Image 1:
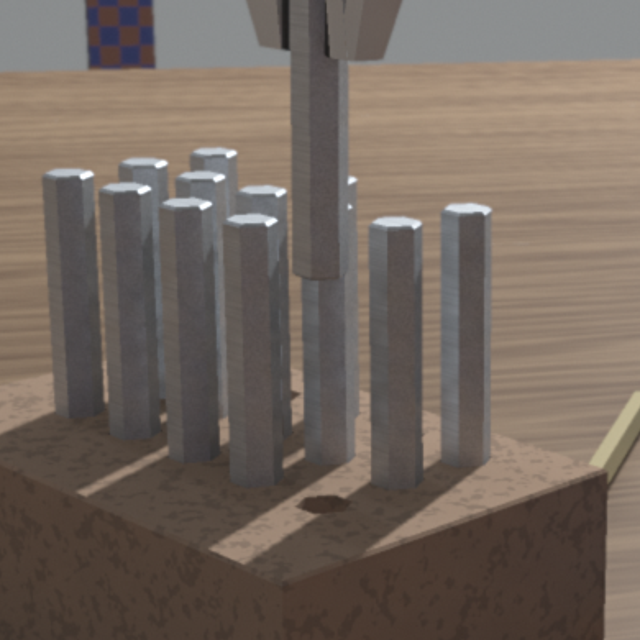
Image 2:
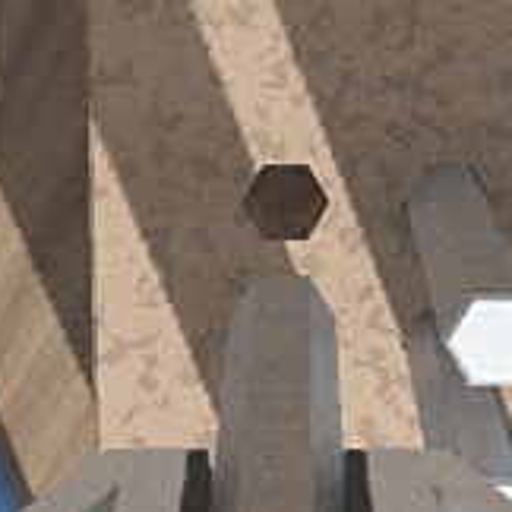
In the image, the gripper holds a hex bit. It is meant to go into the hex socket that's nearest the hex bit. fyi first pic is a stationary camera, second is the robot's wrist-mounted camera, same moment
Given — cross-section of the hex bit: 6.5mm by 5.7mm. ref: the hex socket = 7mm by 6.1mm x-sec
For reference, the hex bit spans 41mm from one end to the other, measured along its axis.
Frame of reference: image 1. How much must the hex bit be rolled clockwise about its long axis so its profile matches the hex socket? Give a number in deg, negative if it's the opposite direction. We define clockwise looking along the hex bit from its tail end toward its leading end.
0.0
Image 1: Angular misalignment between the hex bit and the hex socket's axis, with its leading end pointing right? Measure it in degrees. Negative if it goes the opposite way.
-0.6
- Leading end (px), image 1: [320, 275]
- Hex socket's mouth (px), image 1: [323, 504]
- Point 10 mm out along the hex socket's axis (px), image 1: [322, 424]
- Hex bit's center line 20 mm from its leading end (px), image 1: [319, 103]
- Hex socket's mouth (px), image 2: [285, 202]
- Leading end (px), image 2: [283, 316]
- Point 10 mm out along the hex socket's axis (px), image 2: [285, 237]
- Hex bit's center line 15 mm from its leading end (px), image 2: [280, 405]
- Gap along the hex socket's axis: 28 mm
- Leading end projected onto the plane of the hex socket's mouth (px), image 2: [283, 202]
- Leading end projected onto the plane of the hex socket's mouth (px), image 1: [324, 504]
